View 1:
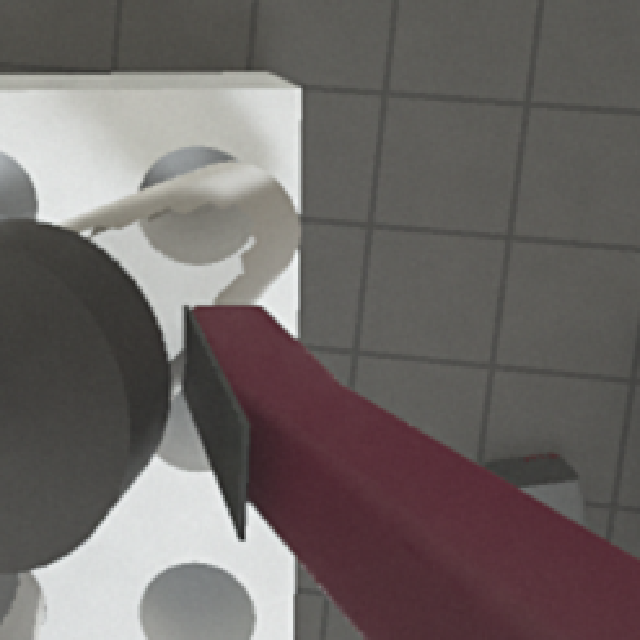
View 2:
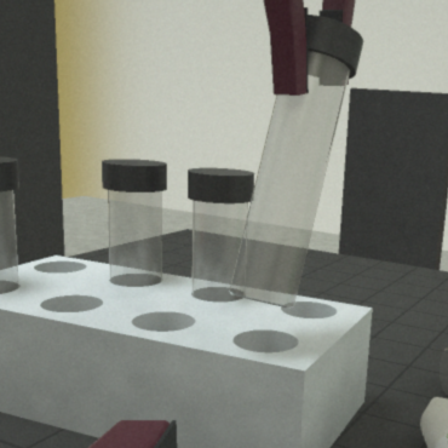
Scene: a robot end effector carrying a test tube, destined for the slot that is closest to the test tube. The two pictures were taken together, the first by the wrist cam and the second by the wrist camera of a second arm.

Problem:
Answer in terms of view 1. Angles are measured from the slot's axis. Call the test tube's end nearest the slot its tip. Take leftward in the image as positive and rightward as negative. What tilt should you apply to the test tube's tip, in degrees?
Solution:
19°
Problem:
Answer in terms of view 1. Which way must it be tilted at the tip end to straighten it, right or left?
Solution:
left
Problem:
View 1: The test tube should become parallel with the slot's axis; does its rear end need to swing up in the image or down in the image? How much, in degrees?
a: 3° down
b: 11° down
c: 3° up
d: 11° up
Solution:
a
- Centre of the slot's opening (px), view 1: x=197, y=206
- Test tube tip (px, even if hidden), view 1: x=233, y=226
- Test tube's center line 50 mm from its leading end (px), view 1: x=158, y=277
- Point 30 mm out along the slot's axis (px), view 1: x=207, y=239
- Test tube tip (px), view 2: x=261, y=301
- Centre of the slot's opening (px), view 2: x=265, y=340
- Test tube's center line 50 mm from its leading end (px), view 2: x=290, y=178
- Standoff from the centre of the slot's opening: 1.84 cm
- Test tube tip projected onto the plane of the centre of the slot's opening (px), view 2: x=259, y=345
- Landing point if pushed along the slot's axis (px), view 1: x=224, y=206
